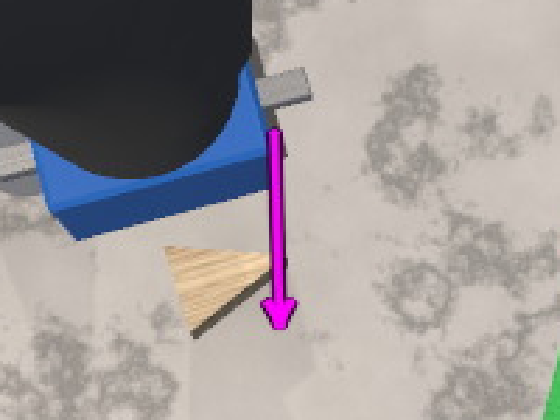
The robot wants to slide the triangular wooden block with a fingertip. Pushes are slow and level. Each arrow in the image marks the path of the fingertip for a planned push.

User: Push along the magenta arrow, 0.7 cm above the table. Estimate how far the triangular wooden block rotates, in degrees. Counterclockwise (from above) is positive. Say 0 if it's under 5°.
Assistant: -59
